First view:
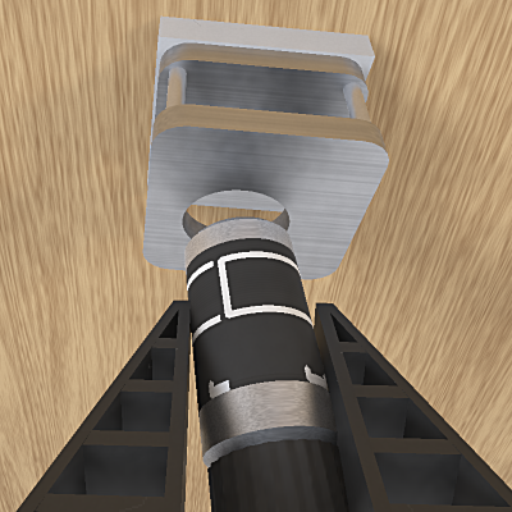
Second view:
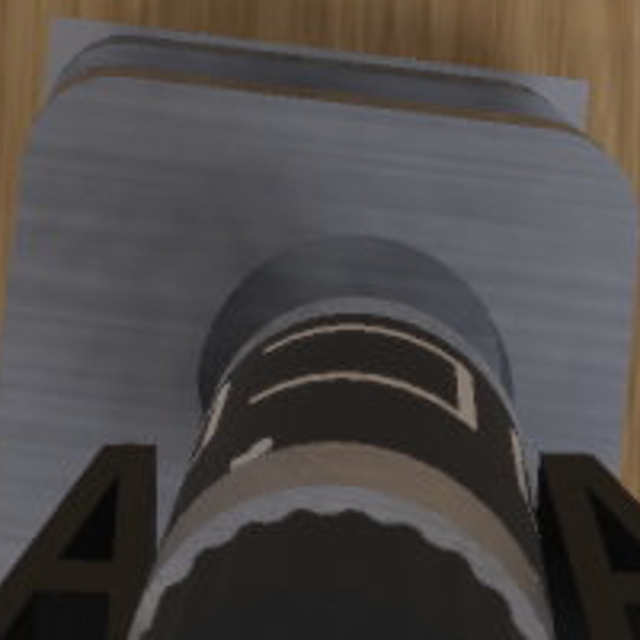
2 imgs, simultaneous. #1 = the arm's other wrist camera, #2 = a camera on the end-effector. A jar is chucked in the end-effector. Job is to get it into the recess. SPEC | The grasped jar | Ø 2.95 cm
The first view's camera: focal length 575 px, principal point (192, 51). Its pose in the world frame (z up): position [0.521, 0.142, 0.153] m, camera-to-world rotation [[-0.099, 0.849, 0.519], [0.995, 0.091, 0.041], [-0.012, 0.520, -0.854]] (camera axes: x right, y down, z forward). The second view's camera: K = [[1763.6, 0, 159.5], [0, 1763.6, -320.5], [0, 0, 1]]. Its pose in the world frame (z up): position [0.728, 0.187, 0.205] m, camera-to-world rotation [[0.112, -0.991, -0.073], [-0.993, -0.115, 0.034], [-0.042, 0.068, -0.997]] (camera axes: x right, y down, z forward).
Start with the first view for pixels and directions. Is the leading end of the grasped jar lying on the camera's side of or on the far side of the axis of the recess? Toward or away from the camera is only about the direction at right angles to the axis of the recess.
Camera's side
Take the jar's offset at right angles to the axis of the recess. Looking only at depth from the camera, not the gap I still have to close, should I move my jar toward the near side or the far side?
Toward the far side.
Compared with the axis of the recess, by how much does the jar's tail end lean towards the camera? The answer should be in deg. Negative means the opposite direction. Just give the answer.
-1
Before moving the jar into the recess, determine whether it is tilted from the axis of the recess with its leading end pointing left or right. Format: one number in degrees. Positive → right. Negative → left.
-7
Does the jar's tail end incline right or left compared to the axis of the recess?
Right
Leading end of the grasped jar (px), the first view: (236, 243)
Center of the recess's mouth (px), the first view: (235, 223)
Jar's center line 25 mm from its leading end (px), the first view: (252, 335)
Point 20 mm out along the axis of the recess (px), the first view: (238, 289)
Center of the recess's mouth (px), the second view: (354, 396)
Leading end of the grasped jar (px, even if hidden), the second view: (363, 452)
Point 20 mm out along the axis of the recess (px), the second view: (373, 472)
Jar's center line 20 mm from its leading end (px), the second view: (355, 538)
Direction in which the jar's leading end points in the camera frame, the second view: [0.14, 0.08, 0.99]
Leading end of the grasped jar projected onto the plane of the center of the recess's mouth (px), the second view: (355, 422)
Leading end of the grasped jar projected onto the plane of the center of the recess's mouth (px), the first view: (235, 218)
